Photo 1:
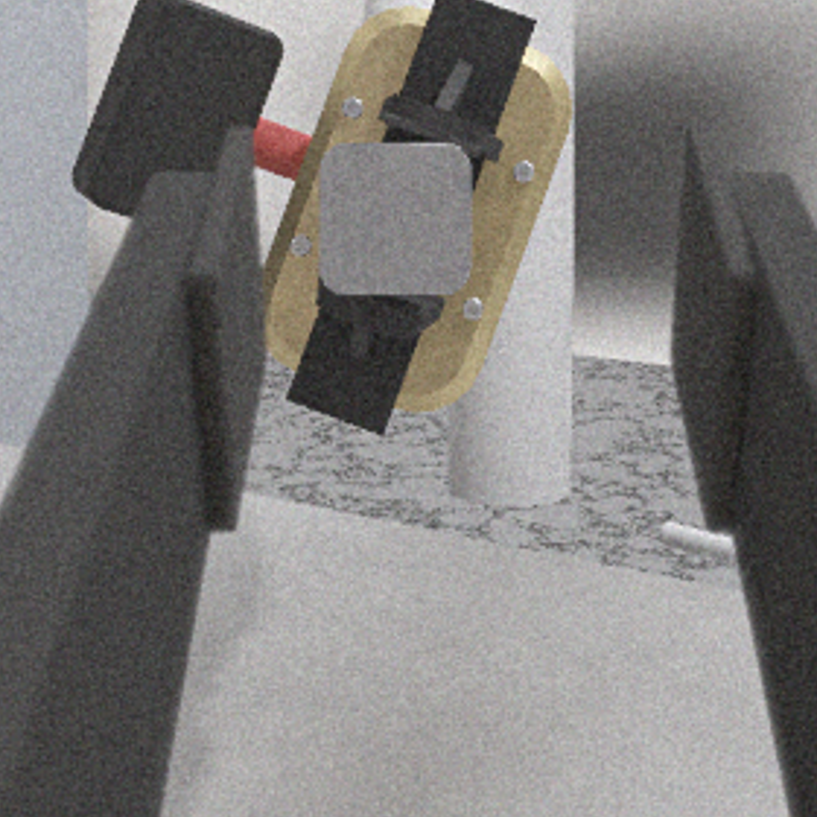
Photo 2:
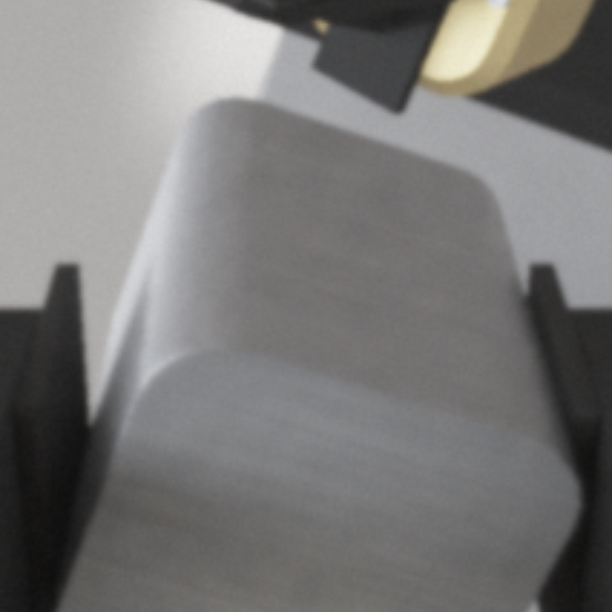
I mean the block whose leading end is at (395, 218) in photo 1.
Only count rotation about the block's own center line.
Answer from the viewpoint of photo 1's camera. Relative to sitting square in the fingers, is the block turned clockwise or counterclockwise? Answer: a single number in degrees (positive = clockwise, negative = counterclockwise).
-19.8

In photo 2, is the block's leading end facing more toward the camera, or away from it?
away

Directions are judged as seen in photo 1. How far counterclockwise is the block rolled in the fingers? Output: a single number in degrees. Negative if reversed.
19.8
